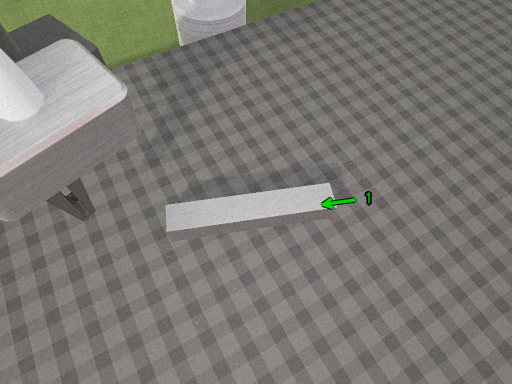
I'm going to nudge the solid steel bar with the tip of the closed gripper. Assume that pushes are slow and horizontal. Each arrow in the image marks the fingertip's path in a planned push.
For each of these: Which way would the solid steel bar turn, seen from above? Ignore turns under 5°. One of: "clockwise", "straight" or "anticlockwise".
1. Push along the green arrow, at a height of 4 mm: straight
